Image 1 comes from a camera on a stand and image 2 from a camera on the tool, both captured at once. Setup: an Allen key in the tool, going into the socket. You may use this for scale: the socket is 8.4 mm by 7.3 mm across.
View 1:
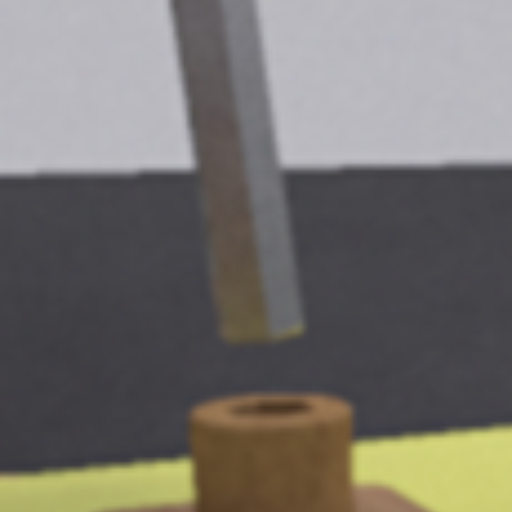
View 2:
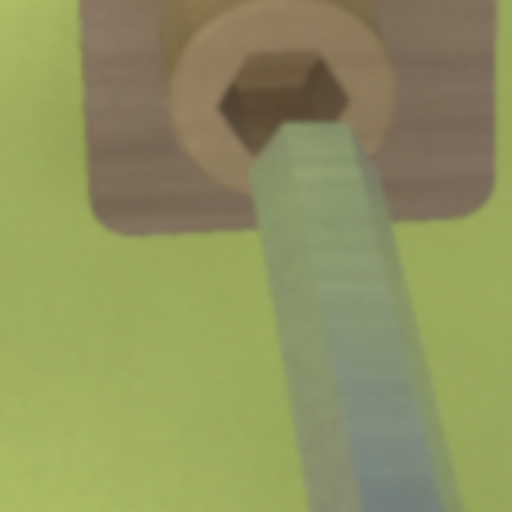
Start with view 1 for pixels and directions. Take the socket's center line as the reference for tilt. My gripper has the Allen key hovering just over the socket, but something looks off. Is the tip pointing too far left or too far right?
Too far right.
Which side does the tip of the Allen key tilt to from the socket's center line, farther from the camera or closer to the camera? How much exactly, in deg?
Farther, 2 deg
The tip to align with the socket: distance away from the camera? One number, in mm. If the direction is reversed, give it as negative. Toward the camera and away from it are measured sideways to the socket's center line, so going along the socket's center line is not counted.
1.1
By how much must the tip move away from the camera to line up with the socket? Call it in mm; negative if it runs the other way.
1.1
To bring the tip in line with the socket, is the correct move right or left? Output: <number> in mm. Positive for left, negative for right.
-0.4
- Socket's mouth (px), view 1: x=270, y=409
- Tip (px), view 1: x=261, y=335
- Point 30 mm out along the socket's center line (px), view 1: x=254, y=61
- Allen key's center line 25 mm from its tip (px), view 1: x=219, y=45
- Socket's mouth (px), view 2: x=283, y=103
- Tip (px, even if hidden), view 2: x=311, y=165
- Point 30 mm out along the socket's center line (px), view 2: x=344, y=375
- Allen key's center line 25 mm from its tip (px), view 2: x=372, y=446
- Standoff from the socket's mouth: 6.7 mm
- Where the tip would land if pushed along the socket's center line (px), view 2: x=299, y=112
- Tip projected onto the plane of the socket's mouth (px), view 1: x=265, y=411
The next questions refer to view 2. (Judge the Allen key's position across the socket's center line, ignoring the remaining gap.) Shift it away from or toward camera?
Toward
